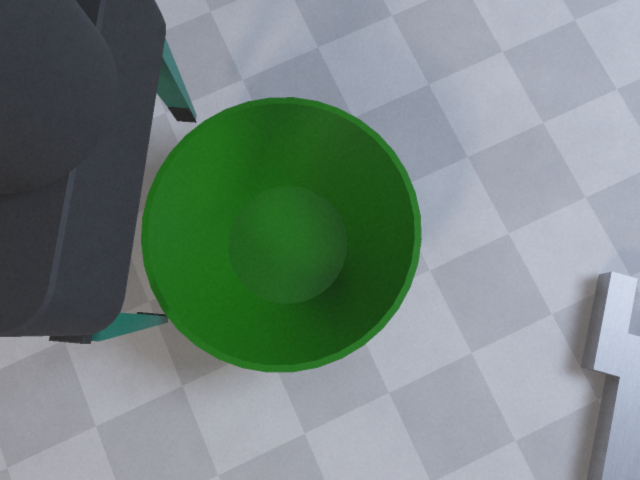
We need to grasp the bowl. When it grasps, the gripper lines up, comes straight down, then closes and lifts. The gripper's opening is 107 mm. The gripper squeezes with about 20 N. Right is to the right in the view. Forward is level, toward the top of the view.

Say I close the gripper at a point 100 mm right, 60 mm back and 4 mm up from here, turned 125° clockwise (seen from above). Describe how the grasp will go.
It swings in the fingers, since they grip too far from its center of mass.
